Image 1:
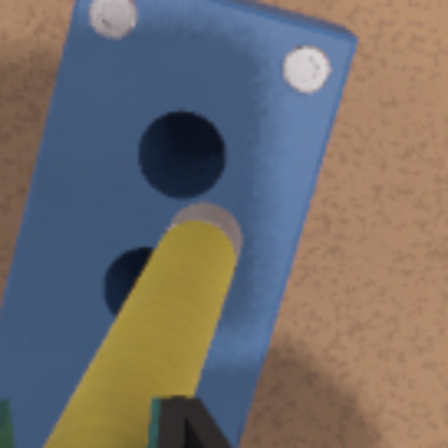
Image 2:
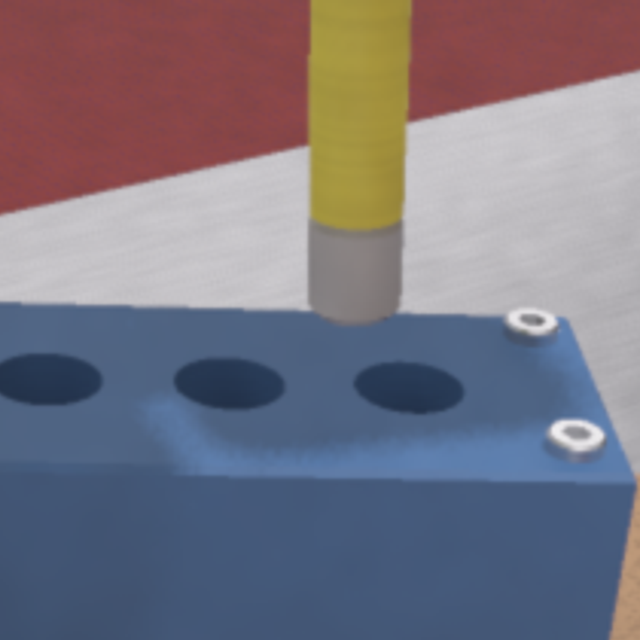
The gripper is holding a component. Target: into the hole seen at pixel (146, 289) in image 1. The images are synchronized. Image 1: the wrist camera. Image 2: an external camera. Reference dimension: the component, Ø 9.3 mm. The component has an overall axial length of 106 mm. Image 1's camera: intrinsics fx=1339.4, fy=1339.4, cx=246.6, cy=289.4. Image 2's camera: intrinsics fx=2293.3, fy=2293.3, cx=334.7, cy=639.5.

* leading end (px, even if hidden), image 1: (205,237)
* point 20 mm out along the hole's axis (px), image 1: (129,327)
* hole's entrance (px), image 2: (229,383)
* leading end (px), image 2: (354,311)
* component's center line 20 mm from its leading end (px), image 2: (358,118)
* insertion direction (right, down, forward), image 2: [-0.08, 0.83, 0.55]
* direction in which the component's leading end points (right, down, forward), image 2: [-0.01, 0.85, 0.53]
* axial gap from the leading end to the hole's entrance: 11 mm
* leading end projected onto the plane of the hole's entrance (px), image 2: (344,412)
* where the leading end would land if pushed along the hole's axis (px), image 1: (210,221)

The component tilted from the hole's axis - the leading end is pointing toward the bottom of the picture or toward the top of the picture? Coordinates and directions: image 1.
up

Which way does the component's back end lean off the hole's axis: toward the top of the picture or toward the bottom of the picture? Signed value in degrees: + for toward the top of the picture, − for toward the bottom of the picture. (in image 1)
-3

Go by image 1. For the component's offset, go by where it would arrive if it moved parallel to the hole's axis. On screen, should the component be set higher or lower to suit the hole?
lower

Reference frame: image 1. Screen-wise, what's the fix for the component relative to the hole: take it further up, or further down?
Take it further down on the screen.

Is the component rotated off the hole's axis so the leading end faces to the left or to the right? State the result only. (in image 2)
right

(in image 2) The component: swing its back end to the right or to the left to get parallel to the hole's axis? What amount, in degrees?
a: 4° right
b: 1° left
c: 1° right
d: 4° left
a
